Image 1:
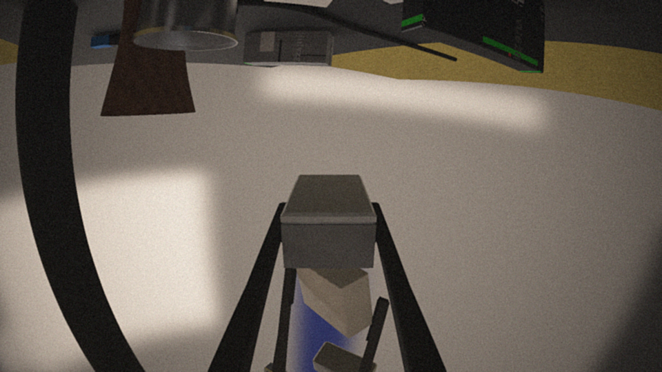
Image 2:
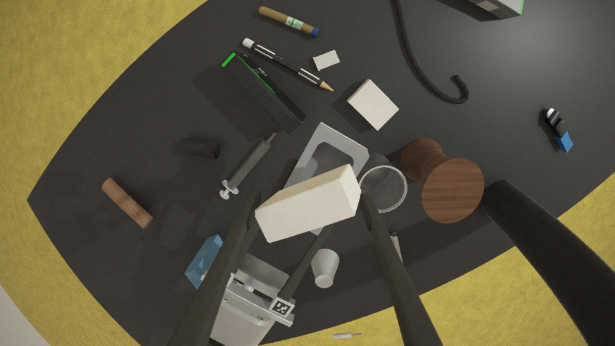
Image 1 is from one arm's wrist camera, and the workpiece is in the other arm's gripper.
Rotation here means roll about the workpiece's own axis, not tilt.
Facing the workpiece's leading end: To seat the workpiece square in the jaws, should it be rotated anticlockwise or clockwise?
Anticlockwise
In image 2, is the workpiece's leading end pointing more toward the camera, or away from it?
Away
